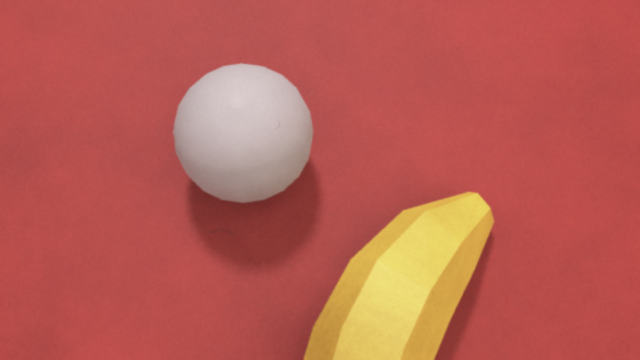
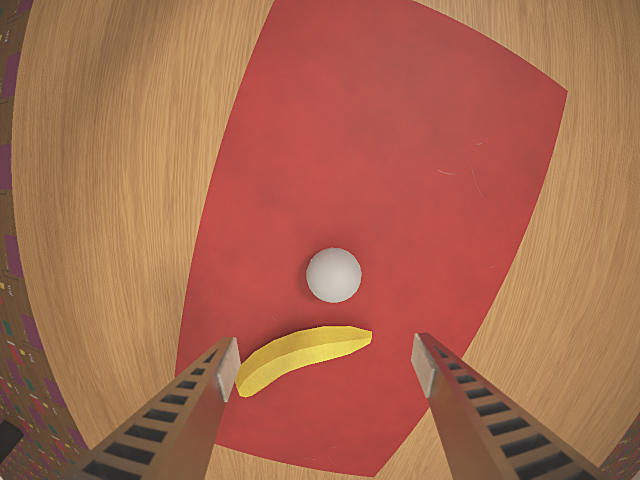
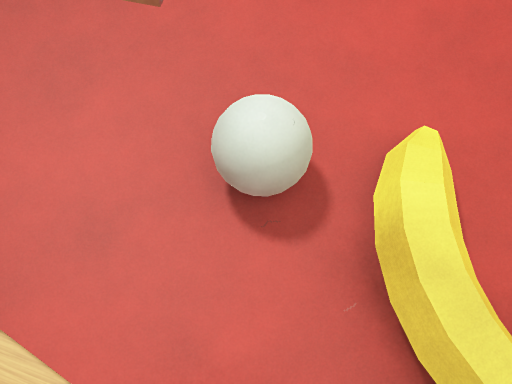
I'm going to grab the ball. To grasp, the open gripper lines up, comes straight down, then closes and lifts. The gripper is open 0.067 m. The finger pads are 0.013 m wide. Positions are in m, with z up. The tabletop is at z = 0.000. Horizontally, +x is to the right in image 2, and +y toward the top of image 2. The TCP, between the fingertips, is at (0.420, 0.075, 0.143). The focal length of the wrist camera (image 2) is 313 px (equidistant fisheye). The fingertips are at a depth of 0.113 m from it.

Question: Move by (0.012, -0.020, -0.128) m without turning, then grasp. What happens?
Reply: It's held firmly, and lifts cleanly.

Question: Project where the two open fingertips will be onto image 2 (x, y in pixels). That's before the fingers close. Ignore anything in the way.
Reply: (296, 277) and (382, 274)

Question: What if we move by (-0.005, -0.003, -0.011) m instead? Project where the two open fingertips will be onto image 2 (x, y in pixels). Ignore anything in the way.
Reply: (233, 342) and (393, 340)

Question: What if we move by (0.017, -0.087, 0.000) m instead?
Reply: (293, 474) and (416, 467)

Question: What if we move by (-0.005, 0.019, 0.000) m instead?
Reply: (220, 308) and (406, 305)

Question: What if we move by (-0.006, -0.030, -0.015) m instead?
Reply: (241, 382) and (383, 381)

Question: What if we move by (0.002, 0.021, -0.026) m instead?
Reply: (252, 275) and (407, 271)

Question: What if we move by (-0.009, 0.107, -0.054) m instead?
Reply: (237, 86) and (374, 81)

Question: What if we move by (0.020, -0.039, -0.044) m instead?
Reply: (300, 364) and (417, 358)

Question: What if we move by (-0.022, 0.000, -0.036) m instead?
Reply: (213, 307) and (349, 306)
